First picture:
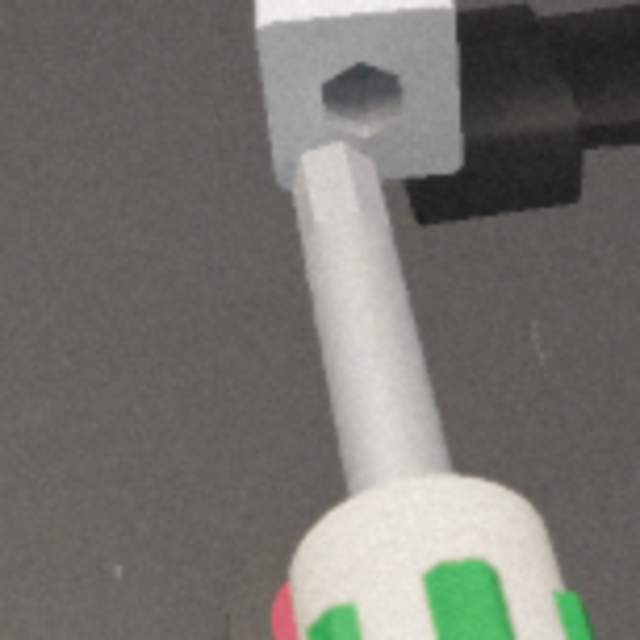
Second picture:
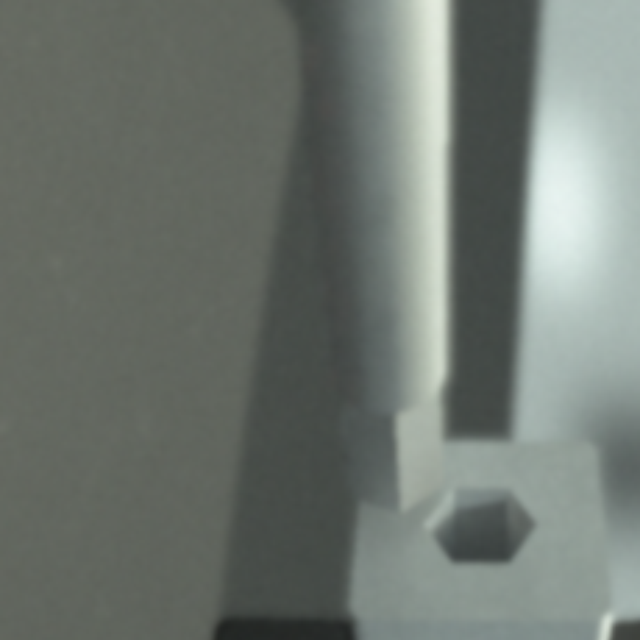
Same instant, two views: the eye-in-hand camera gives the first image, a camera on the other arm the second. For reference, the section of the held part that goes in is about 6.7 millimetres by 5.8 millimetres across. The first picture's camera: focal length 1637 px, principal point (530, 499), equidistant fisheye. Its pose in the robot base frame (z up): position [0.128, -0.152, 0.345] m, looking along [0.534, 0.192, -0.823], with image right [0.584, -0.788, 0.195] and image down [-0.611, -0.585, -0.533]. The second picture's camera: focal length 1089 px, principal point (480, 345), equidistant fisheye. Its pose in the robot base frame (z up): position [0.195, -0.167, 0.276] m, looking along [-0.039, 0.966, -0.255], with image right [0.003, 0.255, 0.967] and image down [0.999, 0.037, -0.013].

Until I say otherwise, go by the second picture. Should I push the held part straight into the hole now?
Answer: No. Tilt the held part's back end 5° further from the camera, pivoting on its tip. Turn it 18° anticlockwise, as seen from its back end. Shift the held part 5 mm to the right and 3 mm nearer to the camera. Then push it straight in.
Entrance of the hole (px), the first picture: (362, 100)
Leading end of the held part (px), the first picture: (332, 173)
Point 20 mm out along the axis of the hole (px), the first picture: (380, 263)
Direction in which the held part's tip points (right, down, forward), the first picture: [-0.21, -0.71, 0.67]
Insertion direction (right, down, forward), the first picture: [-0.14, -0.74, 0.66]
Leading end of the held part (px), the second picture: (393, 475)
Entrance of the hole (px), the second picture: (480, 524)
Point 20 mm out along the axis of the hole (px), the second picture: (480, 273)
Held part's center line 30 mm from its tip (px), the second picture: (373, 69)
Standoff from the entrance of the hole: 1 mm
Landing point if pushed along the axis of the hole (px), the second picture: (394, 490)
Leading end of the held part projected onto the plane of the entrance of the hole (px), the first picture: (331, 162)

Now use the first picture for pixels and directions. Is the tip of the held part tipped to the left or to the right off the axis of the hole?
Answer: Left

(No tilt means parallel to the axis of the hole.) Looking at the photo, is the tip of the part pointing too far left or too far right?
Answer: It's pointing too far left.

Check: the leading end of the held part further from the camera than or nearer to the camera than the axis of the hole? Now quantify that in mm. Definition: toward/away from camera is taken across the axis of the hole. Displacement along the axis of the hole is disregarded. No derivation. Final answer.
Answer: Further, 6 mm

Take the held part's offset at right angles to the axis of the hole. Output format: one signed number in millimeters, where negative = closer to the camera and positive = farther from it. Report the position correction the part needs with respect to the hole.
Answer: -6
